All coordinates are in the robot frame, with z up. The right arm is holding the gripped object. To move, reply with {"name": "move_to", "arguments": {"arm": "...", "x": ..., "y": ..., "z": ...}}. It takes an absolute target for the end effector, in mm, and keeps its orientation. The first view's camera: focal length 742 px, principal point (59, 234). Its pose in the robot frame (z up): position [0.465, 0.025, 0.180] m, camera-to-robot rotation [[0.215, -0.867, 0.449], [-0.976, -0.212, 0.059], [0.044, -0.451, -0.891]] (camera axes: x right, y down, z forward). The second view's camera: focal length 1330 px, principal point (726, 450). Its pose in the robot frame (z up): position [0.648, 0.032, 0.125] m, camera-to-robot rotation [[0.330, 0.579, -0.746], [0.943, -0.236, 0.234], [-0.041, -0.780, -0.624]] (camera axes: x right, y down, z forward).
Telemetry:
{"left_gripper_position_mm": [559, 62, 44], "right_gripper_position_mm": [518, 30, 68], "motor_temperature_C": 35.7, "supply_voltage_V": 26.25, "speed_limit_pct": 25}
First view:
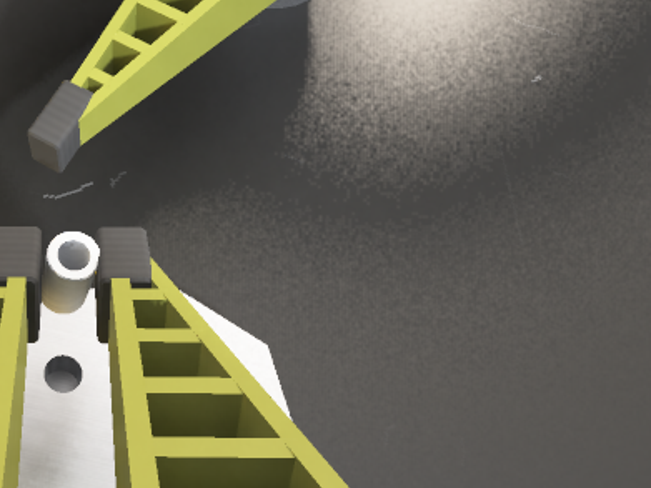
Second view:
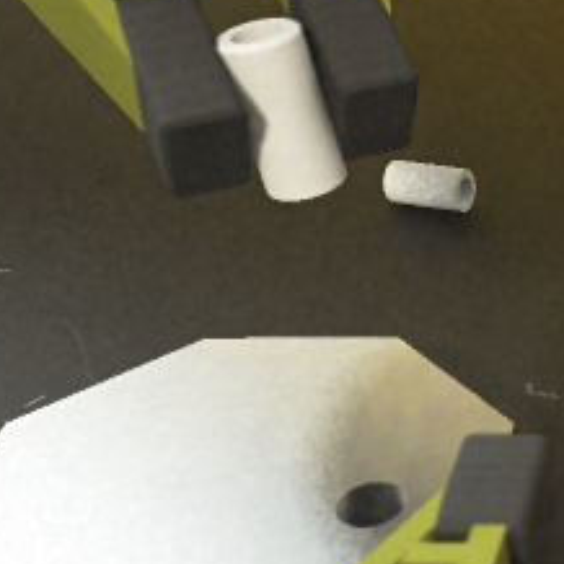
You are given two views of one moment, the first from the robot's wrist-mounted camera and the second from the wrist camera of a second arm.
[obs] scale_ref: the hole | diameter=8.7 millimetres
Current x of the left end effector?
559 mm
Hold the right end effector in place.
{"name": "move_to", "arguments": {"arm": "right", "x": 518, "y": 30, "z": 68}}
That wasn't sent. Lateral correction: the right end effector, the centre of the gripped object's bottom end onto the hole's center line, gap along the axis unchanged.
{"name": "move_to", "arguments": {"arm": "right", "x": 517, "y": 28, "z": 68}}
